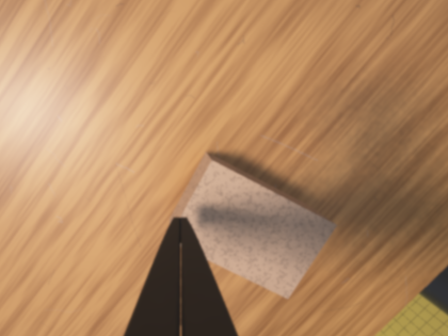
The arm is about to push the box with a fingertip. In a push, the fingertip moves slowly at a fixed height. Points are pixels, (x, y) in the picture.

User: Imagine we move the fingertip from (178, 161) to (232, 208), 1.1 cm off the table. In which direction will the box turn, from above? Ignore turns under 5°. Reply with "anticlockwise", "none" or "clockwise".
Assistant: none
